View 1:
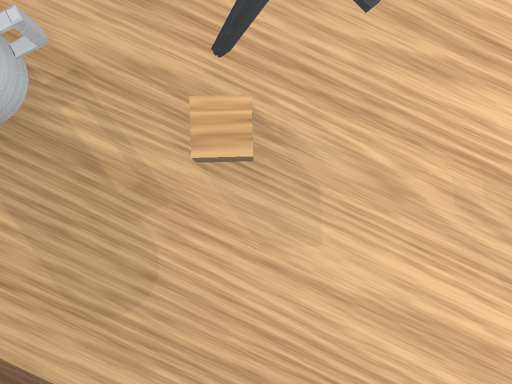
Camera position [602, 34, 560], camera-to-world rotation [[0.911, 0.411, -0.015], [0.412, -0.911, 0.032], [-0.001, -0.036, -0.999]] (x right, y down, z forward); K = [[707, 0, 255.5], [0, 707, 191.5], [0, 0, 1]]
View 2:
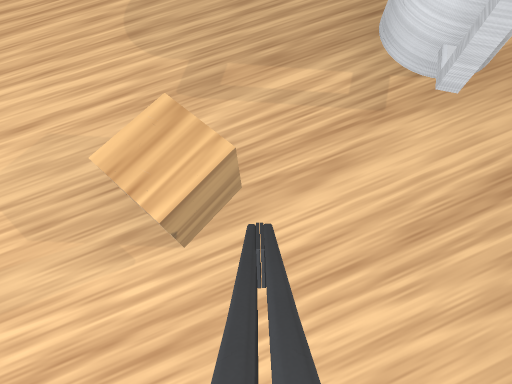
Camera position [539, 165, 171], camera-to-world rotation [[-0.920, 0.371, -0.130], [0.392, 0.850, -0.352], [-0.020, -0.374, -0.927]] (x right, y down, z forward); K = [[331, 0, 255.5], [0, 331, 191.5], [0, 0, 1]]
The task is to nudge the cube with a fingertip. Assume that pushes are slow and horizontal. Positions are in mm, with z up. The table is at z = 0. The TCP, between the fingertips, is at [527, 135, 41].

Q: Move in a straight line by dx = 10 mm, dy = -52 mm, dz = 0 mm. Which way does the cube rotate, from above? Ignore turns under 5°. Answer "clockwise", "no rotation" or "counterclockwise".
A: counterclockwise
